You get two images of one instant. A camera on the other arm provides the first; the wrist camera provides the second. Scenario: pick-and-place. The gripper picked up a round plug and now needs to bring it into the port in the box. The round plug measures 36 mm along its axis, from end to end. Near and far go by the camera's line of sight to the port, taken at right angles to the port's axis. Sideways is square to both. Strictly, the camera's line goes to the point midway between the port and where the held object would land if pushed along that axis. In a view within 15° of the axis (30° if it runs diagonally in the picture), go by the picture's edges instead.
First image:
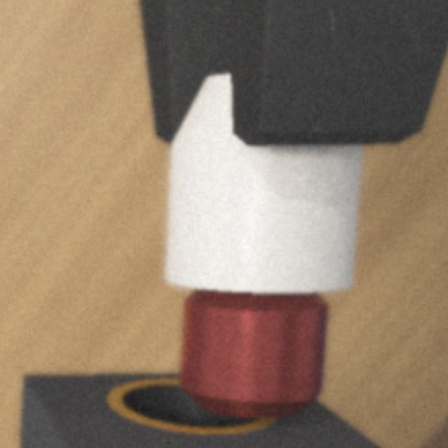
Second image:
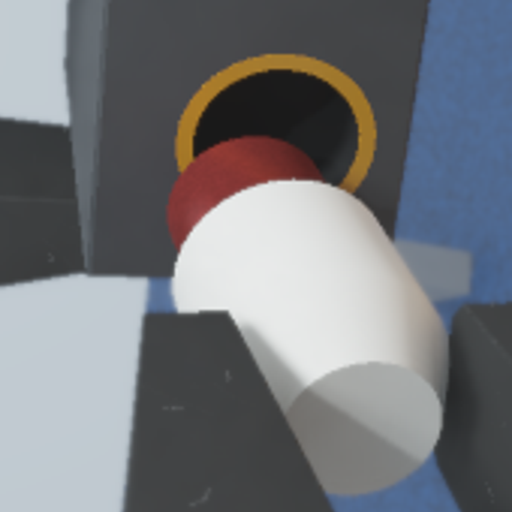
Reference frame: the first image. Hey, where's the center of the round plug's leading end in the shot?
(248, 406)
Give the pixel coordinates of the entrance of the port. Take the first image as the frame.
(191, 404)
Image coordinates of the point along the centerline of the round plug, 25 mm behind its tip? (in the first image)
(262, 178)
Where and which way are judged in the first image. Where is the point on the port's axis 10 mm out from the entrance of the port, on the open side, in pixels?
(199, 319)
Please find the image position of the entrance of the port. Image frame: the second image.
(275, 143)
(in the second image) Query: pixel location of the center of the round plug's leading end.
(239, 195)
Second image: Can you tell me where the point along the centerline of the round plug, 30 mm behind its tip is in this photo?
(337, 385)
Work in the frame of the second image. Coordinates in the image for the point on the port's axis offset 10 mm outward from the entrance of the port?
(293, 196)
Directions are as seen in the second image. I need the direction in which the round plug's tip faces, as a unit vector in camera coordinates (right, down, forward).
[-0.06, -0.40, 0.91]
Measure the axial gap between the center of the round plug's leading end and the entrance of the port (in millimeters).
0.7 mm
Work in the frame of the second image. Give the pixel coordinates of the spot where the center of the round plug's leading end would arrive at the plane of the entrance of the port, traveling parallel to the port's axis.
(238, 191)
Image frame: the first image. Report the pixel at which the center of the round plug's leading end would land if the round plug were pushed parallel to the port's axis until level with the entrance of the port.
(247, 413)
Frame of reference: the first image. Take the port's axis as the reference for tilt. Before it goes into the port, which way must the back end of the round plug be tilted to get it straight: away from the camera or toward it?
The back end must be tilted 6° toward the camera.
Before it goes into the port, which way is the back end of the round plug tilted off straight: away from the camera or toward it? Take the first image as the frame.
The back end is tilted 6° away from the camera.
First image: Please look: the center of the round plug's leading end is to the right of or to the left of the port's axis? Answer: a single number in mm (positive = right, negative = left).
6.0
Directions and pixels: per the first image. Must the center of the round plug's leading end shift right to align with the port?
no
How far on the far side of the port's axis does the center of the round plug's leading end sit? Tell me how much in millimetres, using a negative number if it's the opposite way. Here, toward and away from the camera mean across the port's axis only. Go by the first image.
-0.8
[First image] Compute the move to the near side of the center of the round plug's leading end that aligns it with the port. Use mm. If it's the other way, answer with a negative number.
-0.8
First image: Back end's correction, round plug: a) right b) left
a
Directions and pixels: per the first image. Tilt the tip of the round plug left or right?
Left
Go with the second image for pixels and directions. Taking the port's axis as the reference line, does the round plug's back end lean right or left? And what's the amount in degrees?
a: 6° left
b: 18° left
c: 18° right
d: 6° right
d
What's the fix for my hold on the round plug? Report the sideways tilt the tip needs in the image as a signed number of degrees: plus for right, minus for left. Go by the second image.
6°
